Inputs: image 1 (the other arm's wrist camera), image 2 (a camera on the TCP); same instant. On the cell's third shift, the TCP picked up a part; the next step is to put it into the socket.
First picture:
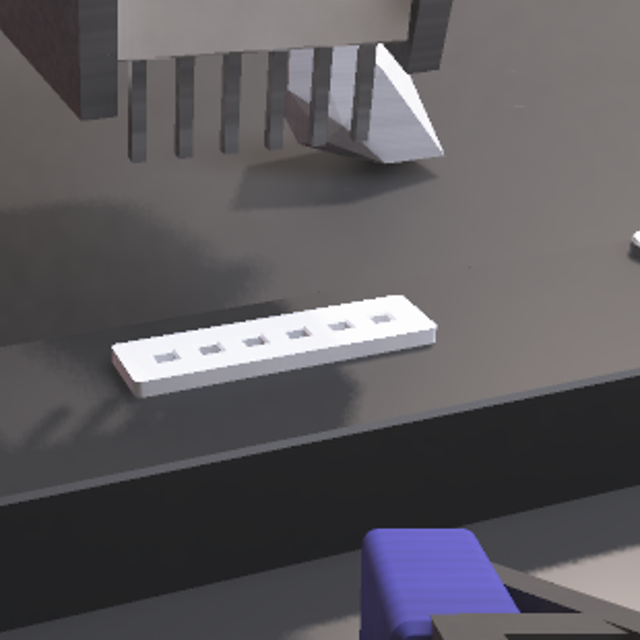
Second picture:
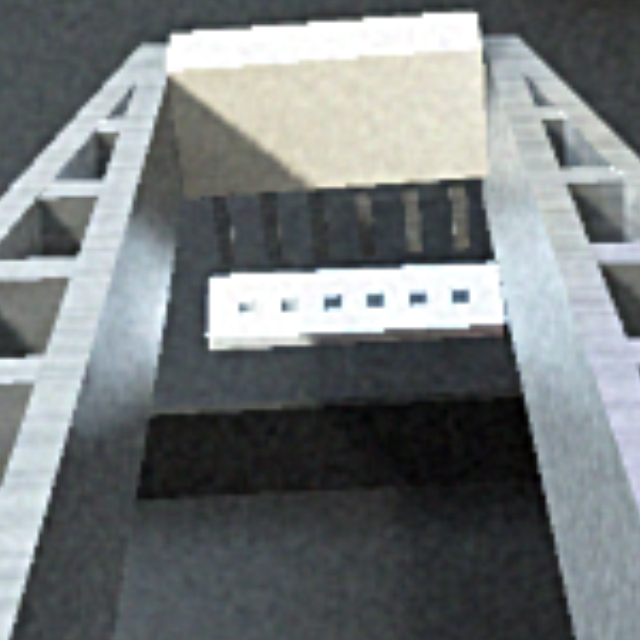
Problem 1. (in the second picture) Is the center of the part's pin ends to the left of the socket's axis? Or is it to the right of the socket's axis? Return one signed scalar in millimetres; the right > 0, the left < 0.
-1.0

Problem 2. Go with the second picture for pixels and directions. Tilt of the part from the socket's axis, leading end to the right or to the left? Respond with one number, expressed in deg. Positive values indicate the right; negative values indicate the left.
2

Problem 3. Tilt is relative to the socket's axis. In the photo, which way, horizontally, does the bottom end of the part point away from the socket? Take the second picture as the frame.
Right

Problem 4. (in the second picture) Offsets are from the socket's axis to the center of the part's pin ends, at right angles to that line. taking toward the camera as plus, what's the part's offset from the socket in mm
+9.6 mm

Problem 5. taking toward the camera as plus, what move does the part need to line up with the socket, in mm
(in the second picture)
-9.6 mm

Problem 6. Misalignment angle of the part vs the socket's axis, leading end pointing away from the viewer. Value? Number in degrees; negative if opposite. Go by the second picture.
-3

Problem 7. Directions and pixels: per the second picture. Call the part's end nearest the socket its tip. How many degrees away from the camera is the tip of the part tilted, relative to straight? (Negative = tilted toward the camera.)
-3°

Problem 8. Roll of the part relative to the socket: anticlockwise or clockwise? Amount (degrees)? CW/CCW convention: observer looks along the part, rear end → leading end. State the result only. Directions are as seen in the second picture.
Clockwise, 1°
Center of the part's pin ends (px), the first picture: [251, 149]
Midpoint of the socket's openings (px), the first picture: [275, 336]
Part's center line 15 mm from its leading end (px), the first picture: [257, 4]
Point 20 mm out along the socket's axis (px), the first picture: [275, 155]
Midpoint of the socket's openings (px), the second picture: [355, 299]
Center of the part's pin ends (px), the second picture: [344, 252]
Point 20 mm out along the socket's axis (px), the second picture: [349, 172]
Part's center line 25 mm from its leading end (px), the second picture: [325, 62]
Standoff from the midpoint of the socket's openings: 17.5 mm
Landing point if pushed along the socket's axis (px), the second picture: [349, 365]
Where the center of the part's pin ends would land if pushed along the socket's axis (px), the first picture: [252, 300]

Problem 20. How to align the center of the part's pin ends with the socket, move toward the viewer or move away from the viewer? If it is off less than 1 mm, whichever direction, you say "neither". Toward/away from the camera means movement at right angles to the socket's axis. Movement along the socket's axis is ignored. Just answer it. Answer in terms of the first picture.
Toward

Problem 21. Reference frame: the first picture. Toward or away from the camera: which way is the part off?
Away from the camera
